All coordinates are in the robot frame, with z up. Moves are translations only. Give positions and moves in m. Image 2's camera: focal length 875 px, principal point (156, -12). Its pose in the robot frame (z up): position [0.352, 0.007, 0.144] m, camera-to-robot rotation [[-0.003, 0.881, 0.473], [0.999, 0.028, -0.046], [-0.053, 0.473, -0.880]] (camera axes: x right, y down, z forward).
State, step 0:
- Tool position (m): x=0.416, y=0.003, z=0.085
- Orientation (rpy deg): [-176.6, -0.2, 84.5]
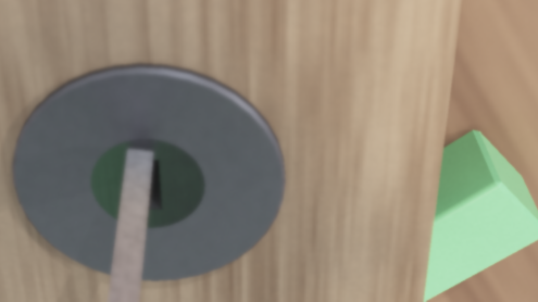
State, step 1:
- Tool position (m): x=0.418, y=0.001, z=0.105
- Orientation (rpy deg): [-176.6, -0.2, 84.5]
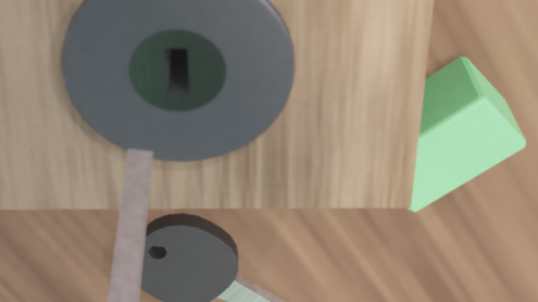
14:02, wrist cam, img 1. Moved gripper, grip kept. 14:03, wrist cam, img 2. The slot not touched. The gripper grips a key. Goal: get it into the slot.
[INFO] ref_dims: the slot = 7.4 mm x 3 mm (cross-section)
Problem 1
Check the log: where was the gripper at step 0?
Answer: x=0.416, y=0.003, z=0.085
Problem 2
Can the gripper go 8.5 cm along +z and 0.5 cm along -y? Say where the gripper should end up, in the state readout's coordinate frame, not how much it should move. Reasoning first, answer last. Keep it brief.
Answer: Now at x=0.418, y=0.001, z=0.105
Move by x=0.000, y=-0.005, z=0.085
x: 0.418 + 0.000 = 0.418
y: 0.001 - 0.005 = -0.004
z: 0.105 + 0.085 = 0.190
So: x=0.418, y=-0.004, z=0.190
